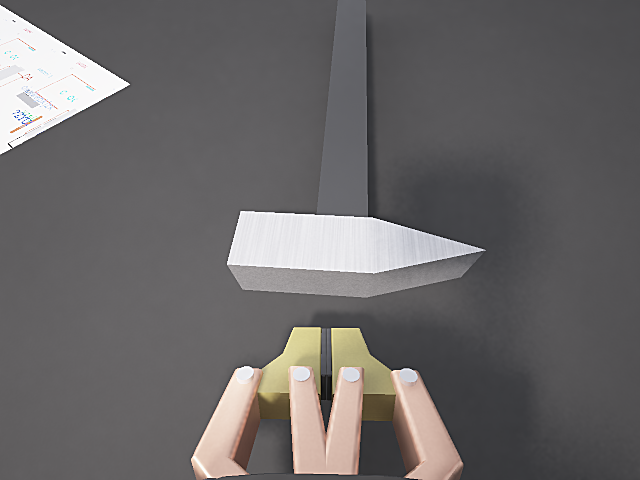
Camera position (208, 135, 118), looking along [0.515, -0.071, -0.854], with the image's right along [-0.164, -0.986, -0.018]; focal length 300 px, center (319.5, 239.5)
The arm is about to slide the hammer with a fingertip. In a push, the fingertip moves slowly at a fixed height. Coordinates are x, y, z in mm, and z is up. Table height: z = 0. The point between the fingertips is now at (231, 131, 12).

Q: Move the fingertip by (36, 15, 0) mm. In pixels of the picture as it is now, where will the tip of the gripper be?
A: (275, 256)

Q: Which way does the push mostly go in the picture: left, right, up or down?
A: up

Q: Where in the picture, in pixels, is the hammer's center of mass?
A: (334, 225)

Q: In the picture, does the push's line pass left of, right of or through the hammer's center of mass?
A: Left of it

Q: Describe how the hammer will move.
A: It slides, and turns clockwise by about 10° (seen from above).

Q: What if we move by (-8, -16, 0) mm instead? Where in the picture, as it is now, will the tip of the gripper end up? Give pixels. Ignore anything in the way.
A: (376, 355)
